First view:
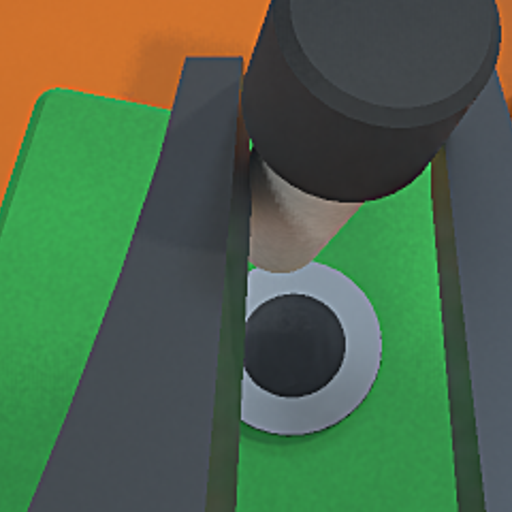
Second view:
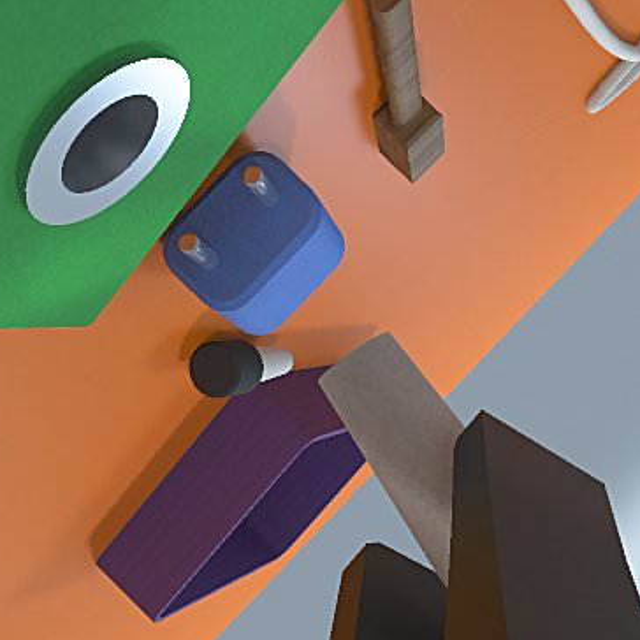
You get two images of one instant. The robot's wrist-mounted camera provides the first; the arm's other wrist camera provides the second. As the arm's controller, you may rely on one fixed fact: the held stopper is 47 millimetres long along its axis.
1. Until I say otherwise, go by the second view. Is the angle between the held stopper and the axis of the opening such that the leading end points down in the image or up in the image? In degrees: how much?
Up, 11 deg

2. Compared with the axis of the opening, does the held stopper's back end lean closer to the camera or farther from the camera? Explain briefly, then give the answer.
If it were straight, the held stopper would be seen about 78° from end-on
It's seen about 83° from end-on
Its back end leans 83 - 78 = 5° farther from the camera, so its leading end points closer to the camera
Final answer: Farther

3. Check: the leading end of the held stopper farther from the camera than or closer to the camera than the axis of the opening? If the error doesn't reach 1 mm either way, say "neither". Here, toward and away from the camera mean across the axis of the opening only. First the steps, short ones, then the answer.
The second view: leading end at (353, 356), opening at (110, 144)
The first view: leading end at (278, 230), opening at (292, 345)
Let g be the gap along the axis, d the offset away from the second view's camera, and s the offset downward in the second view
s ≈ -1.6 mm
In the second view it looks 28.9 mm out along the axis: 0.9 g + 0.44 d = 28.9
In the first view it looks 10.9 mm out along the axis: 0.25 g + 0.77 d - 0.59 s = 10.9
Solving: g = 30.7 mm, d = 3.0 mm
Final answer: Farther
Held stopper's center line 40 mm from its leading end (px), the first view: (370, 53)
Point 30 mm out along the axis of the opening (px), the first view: (279, 266)
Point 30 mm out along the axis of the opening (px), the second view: (331, 359)
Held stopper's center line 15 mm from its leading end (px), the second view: (441, 482)
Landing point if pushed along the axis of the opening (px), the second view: (132, 142)
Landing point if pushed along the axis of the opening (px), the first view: (292, 316)
